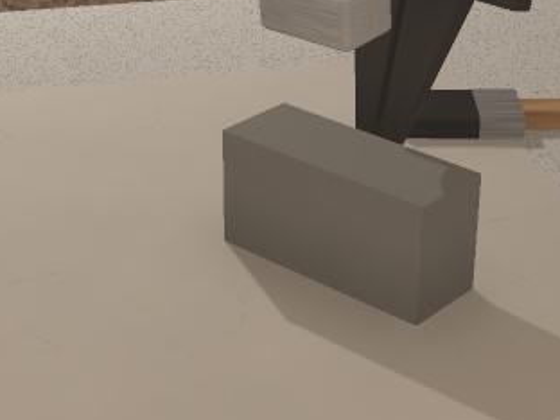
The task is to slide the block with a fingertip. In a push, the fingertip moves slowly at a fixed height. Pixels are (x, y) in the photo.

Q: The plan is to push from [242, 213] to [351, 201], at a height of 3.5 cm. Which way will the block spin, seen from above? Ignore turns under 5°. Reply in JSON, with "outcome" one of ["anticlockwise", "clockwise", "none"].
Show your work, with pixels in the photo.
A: In the photo, it goes mostly right.
The center of mass is at [346, 208]. Projected to the push's height, it's at [347, 198].
The push's line passes through the center of mass.
Pushing right, through the center of mass, slides it with almost no turn.
Answer: {"outcome": "none"}
